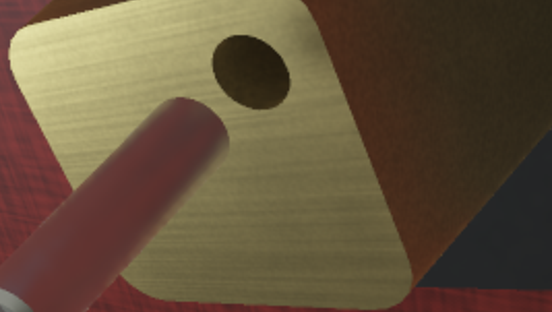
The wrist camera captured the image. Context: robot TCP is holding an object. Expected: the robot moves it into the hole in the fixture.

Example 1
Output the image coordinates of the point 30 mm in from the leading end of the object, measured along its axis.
(61, 269)

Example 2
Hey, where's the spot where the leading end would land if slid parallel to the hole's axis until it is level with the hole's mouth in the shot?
(250, 73)

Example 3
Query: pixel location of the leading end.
(194, 130)

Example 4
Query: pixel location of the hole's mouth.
(250, 73)

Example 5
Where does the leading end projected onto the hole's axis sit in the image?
(193, 130)

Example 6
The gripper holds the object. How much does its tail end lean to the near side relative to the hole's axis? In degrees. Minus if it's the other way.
+5

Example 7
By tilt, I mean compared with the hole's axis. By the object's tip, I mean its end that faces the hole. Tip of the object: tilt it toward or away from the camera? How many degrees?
Toward, 5°

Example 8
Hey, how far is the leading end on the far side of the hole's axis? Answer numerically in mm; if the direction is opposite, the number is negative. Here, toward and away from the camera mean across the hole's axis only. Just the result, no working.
0

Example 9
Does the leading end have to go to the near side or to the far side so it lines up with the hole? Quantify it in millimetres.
0 mm
